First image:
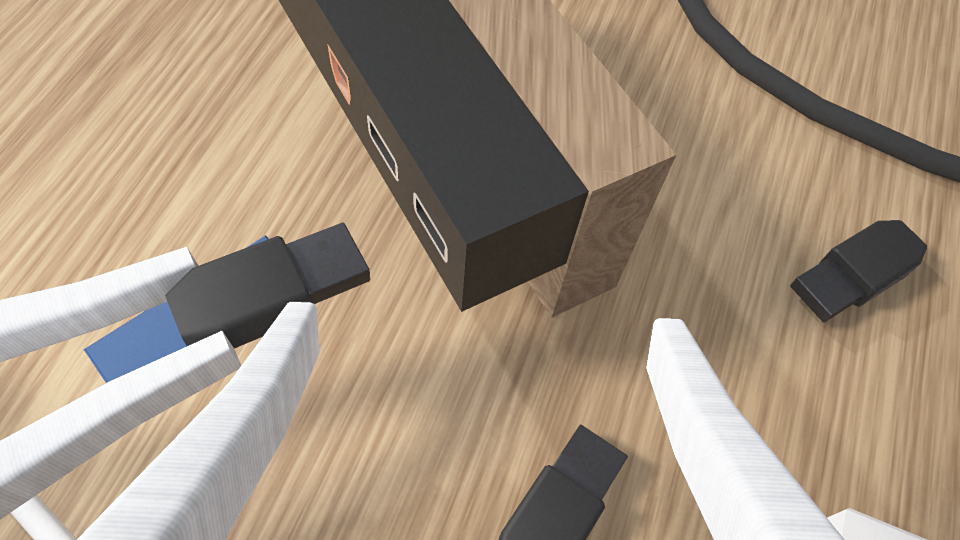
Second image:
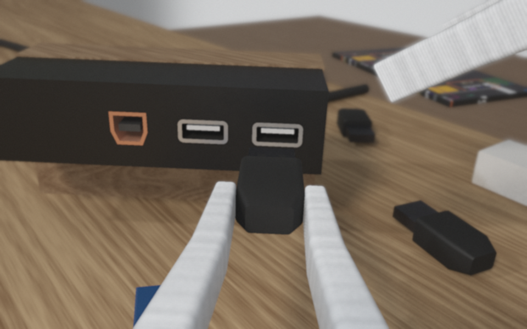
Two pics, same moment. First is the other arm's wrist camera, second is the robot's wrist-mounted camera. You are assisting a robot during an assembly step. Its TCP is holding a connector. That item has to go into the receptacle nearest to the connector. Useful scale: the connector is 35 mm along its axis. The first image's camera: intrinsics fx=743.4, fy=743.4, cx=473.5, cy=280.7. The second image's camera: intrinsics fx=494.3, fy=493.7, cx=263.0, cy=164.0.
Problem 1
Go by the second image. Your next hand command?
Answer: Swing the connector's tail end 2° further from the camera, pivoting on its tip. Shift the connector 1.4 mm to the right. Then push it straight in.
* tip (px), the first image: [357, 251]
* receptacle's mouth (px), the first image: [430, 227]
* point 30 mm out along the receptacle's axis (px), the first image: [285, 288]
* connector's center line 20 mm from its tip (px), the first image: [256, 291]
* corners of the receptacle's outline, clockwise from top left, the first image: [416, 197], [445, 245], [444, 258], [416, 211]
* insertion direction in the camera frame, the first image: [0.88, -0.40, 0.27]
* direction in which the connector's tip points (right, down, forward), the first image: [0.88, -0.38, 0.30]
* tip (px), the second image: [271, 155]
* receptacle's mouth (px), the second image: [277, 135]
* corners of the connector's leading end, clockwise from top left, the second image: [249, 146], [294, 148], [293, 164], [248, 162]
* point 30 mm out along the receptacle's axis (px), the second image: [276, 181]
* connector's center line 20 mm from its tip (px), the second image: [270, 188]
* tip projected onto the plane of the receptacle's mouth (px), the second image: [272, 134]
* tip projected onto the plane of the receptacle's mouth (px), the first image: [427, 221]
